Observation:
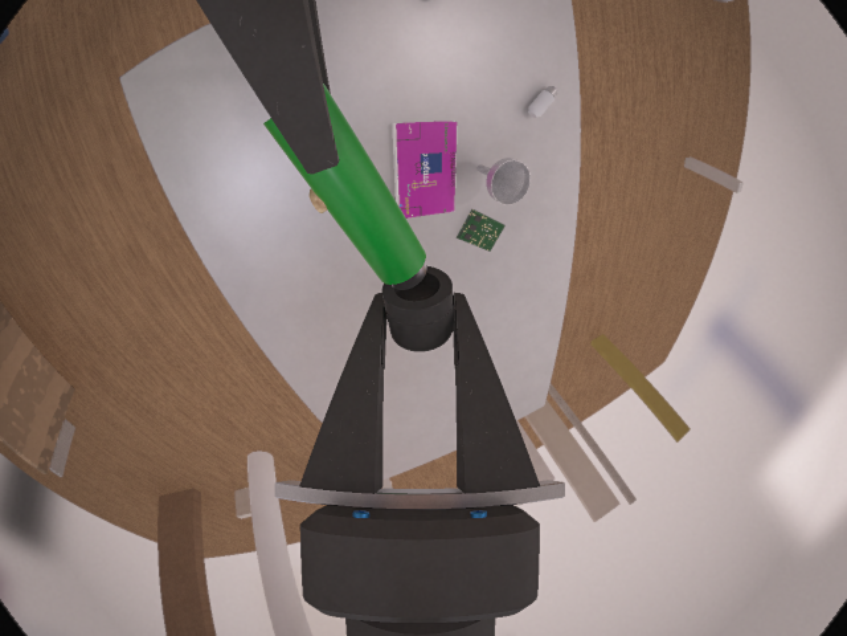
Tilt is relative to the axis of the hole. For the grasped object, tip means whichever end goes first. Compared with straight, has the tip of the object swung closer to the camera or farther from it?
farther
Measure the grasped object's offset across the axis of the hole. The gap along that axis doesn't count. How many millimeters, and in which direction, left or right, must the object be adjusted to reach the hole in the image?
2.5 mm, right
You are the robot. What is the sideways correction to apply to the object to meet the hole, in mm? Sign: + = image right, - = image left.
+2.5 mm
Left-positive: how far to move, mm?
-2.5 mm
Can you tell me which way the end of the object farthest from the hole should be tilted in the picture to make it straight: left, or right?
Right
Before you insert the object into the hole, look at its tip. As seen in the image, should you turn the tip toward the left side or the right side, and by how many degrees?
The left side, 20 degrees
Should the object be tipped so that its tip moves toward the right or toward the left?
Its tip should move toward the left.
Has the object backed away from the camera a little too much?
Yes
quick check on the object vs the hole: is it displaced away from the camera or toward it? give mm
away from the camera, 3.6 mm
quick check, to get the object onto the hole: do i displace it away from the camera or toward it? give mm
toward the camera, 3.6 mm
